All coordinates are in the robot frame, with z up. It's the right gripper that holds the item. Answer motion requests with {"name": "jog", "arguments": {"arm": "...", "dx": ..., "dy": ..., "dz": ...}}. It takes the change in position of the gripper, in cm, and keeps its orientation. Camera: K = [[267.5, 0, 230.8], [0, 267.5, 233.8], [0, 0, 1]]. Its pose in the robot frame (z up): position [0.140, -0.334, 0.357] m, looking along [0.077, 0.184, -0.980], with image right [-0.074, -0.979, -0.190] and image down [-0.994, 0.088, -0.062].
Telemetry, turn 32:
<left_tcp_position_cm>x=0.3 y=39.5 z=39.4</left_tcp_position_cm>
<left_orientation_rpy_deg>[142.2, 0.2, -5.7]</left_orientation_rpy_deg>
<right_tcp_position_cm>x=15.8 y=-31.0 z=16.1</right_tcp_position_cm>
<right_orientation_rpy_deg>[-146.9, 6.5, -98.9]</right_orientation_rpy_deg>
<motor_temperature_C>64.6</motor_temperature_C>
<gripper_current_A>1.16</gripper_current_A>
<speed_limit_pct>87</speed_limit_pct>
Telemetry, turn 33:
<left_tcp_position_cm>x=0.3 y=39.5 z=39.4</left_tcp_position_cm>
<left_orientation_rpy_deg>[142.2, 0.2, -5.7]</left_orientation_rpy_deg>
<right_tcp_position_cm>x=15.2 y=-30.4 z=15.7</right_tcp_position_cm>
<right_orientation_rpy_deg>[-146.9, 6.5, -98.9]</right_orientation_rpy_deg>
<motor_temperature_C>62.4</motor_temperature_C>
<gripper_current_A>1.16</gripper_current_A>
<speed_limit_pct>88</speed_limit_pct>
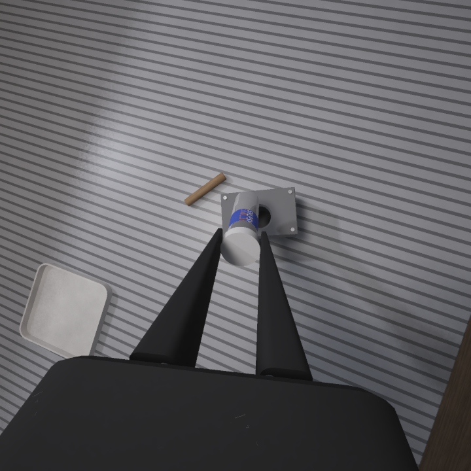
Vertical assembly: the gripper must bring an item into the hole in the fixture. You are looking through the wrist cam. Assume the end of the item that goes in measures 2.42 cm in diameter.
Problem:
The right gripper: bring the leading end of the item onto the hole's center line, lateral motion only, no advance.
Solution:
{"name": "jog", "arguments": {"arm": "right", "dx": -1.1, "dy": -0.8, "dz": 0.0}}
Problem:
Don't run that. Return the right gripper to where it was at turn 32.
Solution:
{"name": "jog", "arguments": {"arm": "right", "dx": 0.6, "dy": -0.6, "dz": 0.4}}
